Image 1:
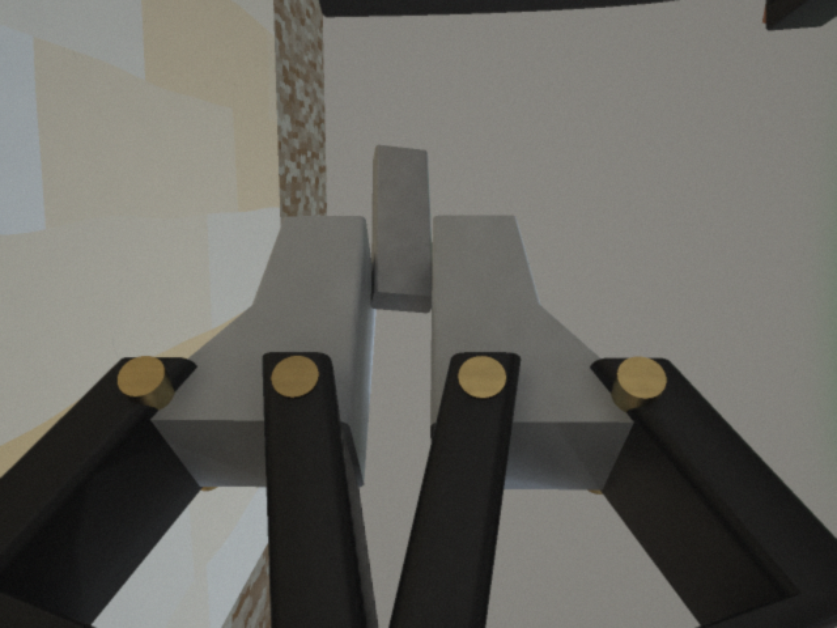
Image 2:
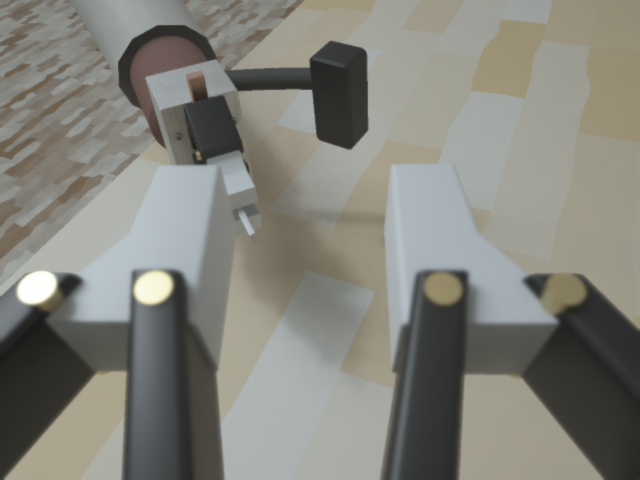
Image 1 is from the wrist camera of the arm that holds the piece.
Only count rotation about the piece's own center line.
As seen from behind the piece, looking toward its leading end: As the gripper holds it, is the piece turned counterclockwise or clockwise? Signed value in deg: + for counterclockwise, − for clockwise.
-12.2

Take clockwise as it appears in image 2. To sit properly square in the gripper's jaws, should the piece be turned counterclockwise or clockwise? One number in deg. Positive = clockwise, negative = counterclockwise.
12.2
